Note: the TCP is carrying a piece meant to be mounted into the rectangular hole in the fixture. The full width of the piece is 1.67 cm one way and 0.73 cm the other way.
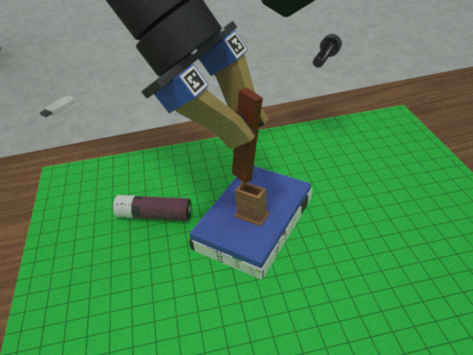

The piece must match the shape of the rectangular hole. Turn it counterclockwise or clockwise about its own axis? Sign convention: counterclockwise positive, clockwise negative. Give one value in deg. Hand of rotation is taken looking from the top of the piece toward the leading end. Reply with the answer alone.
20

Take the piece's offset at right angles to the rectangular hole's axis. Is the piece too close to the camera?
No.

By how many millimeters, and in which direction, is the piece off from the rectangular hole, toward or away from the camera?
2.3 mm away from the camera

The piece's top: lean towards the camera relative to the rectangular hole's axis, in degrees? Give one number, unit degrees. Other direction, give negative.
1

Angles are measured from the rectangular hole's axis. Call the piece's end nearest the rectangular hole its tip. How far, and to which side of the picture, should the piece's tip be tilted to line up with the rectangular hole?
8° to the right

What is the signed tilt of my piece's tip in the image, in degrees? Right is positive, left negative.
-8°

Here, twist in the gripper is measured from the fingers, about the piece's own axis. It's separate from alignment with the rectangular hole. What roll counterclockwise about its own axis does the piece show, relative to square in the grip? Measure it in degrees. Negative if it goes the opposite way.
-21

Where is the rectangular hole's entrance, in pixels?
[250, 189]

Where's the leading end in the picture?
[241, 176]

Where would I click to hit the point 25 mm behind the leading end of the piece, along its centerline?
[244, 152]

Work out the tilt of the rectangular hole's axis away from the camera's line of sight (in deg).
47

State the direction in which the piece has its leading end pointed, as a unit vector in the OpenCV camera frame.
[-0.08, 0.75, 0.66]

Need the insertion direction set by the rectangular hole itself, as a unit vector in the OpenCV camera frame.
[0.06, 0.75, 0.65]

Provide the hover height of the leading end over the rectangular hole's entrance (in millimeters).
12.8

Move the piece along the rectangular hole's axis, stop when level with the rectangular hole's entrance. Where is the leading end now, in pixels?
[242, 188]

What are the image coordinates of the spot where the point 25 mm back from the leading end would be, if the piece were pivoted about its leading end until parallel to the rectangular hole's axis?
[239, 152]
